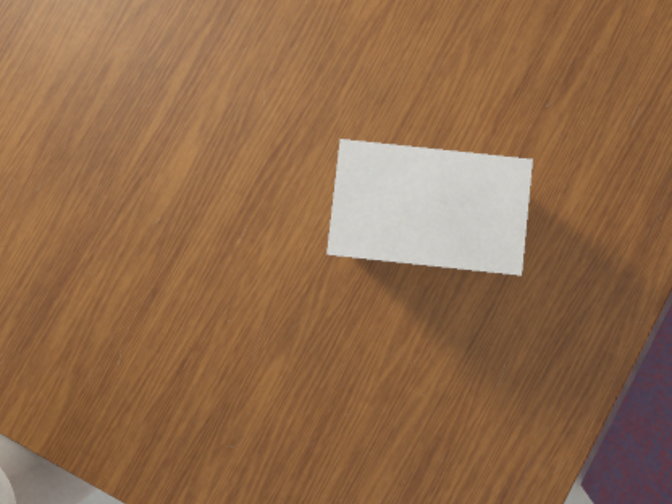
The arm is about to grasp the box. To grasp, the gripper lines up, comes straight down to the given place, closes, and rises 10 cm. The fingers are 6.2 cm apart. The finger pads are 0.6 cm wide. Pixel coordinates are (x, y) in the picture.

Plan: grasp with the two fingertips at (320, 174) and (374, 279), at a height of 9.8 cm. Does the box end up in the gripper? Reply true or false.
false
